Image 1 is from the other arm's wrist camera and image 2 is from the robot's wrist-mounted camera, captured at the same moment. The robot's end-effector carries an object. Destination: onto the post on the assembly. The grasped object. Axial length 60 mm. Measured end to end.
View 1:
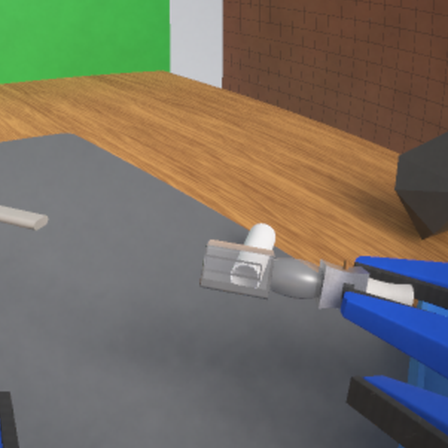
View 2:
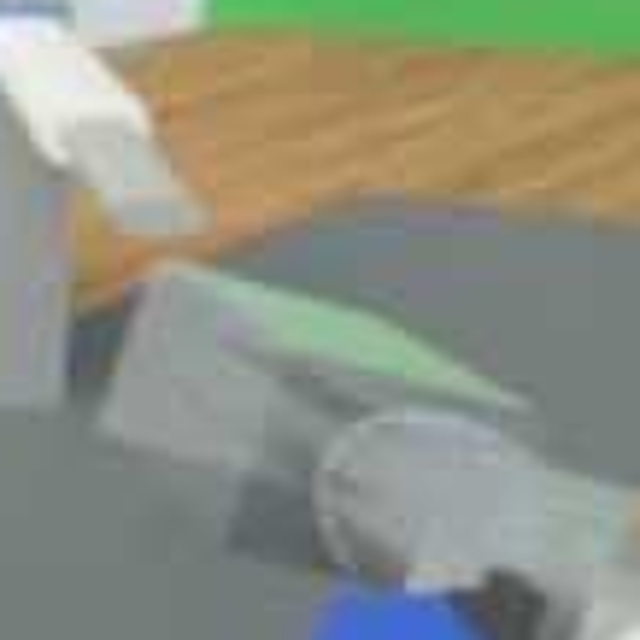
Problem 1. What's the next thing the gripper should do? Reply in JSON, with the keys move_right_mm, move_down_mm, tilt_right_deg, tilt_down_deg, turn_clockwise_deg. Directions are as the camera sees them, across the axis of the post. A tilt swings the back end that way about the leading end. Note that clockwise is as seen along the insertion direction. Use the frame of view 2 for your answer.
{"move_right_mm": 4.2, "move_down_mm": 2.1, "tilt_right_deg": -14, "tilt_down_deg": -2, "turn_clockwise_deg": -18}
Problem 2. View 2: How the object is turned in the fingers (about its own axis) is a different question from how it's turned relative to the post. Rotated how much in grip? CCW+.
-18°
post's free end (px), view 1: [41, 222]
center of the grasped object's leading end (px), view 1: [204, 262]
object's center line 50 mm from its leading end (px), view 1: [375, 293]
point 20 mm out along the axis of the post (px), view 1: [94, 235]
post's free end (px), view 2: [159, 216]
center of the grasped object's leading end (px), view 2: [240, 375]
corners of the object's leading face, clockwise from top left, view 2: [154, 254], [386, 320], [323, 489], [92, 431]
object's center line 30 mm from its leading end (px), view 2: [499, 562]
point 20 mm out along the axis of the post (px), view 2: [199, 267]
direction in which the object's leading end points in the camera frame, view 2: [-0.23, -0.22, 0.95]
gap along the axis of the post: 58.2 mm
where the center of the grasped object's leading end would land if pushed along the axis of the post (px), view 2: [113, 192]
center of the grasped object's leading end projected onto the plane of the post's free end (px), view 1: [33, 221]
